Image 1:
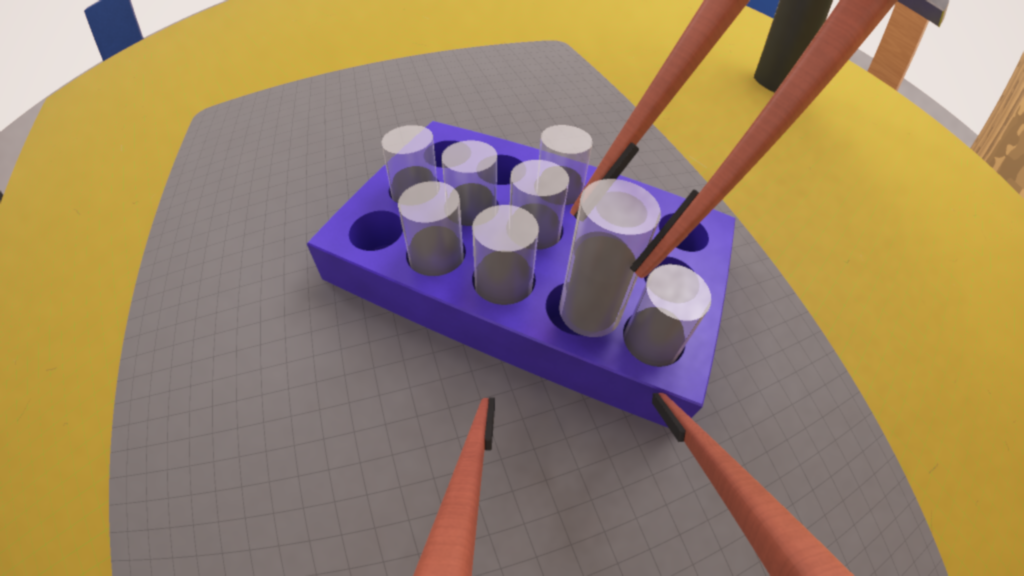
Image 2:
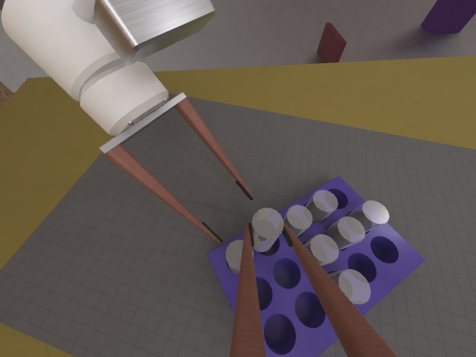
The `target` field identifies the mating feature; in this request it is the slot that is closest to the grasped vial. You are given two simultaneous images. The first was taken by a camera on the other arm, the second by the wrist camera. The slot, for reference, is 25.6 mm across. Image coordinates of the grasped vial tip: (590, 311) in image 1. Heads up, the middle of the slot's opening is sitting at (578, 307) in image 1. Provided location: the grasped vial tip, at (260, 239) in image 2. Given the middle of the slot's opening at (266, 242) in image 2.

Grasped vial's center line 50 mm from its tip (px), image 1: (619, 211)
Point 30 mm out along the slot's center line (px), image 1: (591, 255)
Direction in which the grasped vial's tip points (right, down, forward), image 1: [-0.03, 0.60, 0.80]
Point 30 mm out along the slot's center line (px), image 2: (271, 234)
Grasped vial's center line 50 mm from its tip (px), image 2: (267, 223)
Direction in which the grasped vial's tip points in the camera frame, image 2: [0.00, 0.52, 0.85]
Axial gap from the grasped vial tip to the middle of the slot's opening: 5.9 mm
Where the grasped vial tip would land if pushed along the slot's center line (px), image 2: (260, 241)
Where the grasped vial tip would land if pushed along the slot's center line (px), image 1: (587, 320)
